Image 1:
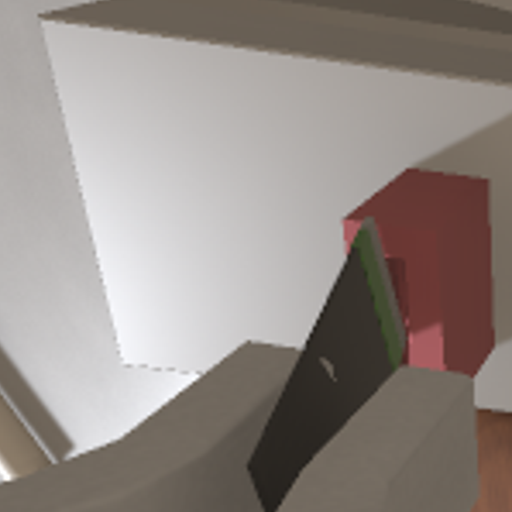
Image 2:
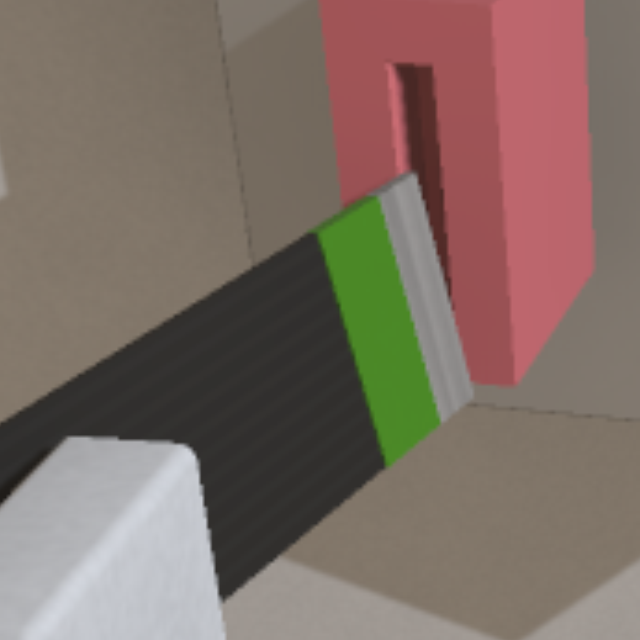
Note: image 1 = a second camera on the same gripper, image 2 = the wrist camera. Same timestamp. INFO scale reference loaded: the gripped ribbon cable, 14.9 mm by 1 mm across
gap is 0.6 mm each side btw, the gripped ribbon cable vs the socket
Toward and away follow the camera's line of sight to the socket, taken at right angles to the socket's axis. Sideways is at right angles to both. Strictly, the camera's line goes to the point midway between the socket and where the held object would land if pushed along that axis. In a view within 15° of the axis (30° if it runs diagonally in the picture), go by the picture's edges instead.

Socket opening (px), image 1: (397,323)
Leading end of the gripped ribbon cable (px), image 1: (386,279)
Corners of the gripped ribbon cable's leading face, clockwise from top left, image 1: (364,217), (373,216), (406,338), (398,339)
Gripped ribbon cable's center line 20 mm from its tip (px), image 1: (359,352)
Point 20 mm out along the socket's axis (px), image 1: (324,405)
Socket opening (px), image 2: (421,200)
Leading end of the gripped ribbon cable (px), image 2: (439,288)
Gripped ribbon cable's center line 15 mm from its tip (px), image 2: (296,391)
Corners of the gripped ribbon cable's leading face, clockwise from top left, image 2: (402,172), (415,172), (474,396), (462,395)
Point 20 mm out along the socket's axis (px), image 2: (295,331)
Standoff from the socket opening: 0.0003 m
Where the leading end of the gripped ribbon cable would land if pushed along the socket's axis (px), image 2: (441,286)
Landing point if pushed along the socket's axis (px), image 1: (387,278)
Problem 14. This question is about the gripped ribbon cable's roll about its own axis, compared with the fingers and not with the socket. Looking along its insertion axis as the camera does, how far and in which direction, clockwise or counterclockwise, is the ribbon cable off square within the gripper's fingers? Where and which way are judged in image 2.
It's 11° counterclockwise off square in the fingers.
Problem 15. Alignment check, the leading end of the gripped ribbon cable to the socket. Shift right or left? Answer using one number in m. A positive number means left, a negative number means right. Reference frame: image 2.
0.0005
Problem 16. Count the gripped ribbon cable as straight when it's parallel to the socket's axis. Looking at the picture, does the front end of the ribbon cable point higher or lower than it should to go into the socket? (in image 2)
higher
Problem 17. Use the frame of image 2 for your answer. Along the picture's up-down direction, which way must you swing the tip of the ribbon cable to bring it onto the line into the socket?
Downward
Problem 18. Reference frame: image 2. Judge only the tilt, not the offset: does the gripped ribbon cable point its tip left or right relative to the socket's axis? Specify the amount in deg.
14 deg right
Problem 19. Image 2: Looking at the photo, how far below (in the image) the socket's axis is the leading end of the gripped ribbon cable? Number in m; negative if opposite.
0.0056
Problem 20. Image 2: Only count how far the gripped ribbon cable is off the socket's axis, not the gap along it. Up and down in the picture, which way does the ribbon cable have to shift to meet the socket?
Up
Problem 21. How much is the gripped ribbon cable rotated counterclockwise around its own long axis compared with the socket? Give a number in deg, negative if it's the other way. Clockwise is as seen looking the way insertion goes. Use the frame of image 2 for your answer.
10
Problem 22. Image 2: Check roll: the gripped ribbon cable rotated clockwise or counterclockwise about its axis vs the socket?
Counterclockwise
